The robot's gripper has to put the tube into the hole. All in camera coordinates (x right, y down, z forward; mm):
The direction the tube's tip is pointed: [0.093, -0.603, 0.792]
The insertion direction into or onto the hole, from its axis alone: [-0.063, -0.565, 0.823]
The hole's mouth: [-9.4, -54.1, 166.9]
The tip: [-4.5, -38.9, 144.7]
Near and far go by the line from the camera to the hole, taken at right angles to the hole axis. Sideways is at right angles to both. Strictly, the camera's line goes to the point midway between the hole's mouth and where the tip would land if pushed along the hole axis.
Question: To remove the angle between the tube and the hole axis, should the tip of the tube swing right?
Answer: No

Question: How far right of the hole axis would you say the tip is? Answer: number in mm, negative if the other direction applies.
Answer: 3

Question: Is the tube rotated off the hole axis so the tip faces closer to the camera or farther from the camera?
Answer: Closer
